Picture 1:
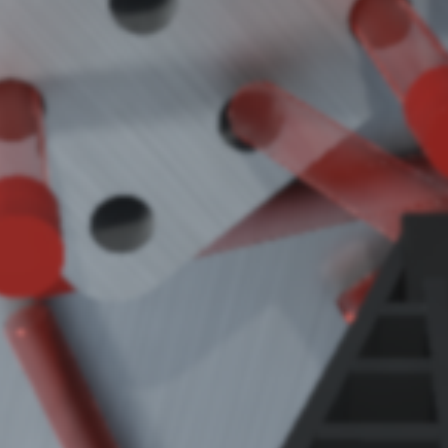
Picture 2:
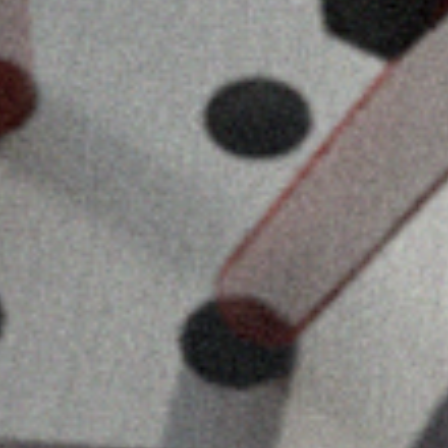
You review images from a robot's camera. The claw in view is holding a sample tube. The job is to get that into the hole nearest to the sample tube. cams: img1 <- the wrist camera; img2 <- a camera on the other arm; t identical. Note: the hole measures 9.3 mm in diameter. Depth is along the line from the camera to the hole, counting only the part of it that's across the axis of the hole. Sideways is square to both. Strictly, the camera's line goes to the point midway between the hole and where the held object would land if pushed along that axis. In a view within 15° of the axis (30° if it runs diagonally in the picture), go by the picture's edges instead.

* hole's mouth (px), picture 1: (250, 122)
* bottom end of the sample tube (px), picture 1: (253, 108)
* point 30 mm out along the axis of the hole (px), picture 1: (290, 216)
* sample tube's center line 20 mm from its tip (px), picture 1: (335, 160)
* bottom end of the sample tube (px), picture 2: (263, 299)
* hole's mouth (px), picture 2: (236, 341)
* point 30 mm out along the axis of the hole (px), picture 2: (246, 93)
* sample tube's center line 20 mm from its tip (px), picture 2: (345, 205)
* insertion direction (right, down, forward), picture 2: [-0.04, 0.54, 0.84]
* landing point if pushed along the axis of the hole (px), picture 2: (262, 318)
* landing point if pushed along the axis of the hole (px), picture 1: (250, 101)
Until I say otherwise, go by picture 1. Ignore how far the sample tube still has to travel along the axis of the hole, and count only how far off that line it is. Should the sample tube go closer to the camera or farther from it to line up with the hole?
Farther
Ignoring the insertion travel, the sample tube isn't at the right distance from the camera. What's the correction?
Move it farther from the camera.
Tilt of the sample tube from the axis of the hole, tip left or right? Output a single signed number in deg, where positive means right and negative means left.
-20.3
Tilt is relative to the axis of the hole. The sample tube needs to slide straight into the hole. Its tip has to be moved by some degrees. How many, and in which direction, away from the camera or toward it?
8.5 degrees, away from the camera.
